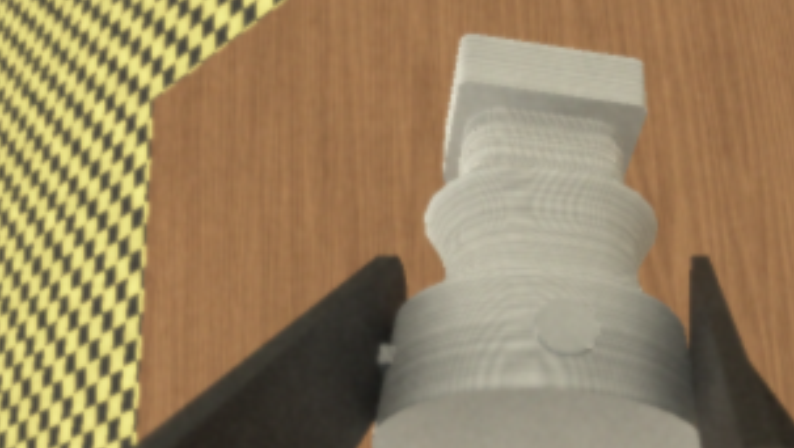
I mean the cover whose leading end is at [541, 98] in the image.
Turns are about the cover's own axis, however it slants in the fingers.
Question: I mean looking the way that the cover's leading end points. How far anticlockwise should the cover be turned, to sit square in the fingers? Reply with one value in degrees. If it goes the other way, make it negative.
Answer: 14

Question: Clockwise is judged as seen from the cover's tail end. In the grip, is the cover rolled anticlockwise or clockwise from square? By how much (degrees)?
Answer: clockwise, 14°

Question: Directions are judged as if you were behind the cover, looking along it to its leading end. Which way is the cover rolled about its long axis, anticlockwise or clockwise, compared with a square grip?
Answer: clockwise

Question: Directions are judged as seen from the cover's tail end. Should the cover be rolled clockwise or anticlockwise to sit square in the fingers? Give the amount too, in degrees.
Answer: anticlockwise, 14°
